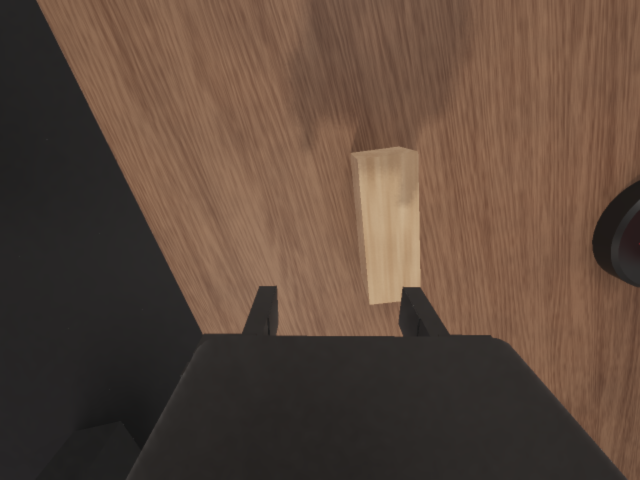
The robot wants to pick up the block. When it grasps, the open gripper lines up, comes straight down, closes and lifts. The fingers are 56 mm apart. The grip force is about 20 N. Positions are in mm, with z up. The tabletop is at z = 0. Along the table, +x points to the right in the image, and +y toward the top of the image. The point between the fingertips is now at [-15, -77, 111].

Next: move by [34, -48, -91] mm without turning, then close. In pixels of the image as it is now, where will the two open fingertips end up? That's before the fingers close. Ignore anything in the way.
[337, 294] and [408, 294]

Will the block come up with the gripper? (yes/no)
no

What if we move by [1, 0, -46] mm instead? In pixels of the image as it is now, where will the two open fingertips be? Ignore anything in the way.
[288, 262] and [382, 263]

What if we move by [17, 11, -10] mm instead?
[315, 272] and [433, 273]

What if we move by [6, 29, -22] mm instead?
[293, 228] and [407, 229]

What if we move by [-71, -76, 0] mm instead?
[153, 425] and [256, 426]

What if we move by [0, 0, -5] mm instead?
[279, 298] and [397, 299]

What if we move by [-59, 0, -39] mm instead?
[183, 267] and [280, 268]

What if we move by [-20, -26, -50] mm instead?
[257, 297] and [345, 297]

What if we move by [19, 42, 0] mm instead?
[320, 216] and [456, 217]
